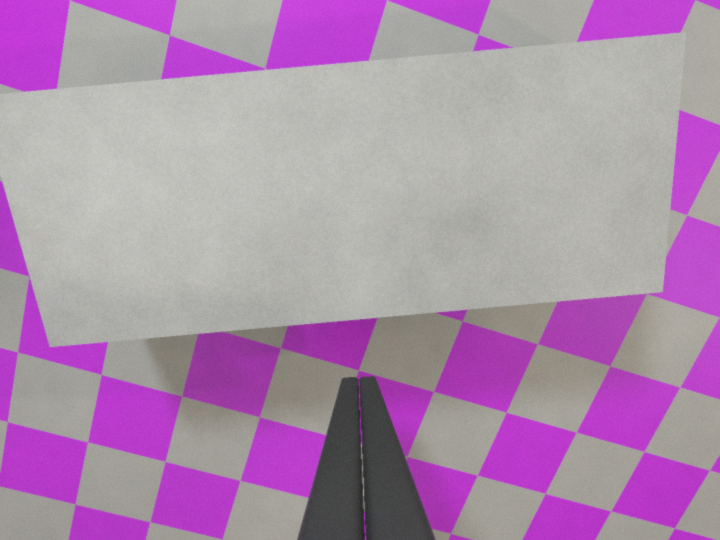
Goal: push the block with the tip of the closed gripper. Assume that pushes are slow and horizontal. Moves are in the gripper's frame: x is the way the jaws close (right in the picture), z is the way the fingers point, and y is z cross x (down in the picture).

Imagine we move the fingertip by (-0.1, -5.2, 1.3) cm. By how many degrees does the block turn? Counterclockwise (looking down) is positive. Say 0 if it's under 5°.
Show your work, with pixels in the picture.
The push goes from (359, 393) to (349, 216).
In the picture, it goes mostly up.
The center of mass is at (345, 192).
The push's line passes through the center of mass.
Pushing up, through the center of mass, slides it with almost no turn.
Answer: 0
